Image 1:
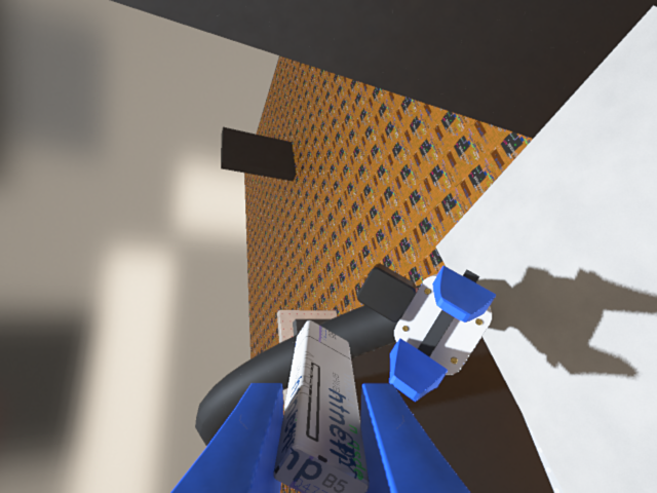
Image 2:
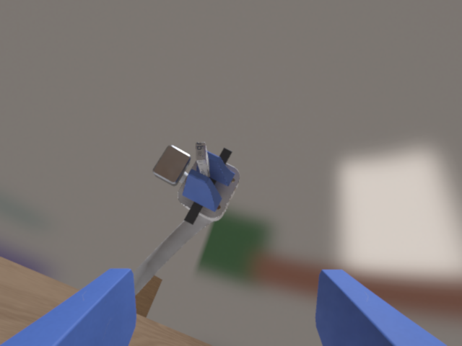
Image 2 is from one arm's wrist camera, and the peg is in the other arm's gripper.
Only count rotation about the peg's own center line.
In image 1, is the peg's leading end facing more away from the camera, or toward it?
away
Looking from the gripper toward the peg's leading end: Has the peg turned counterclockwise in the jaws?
no
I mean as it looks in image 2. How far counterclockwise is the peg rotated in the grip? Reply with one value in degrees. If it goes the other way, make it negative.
31
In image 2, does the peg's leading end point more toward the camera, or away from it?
toward
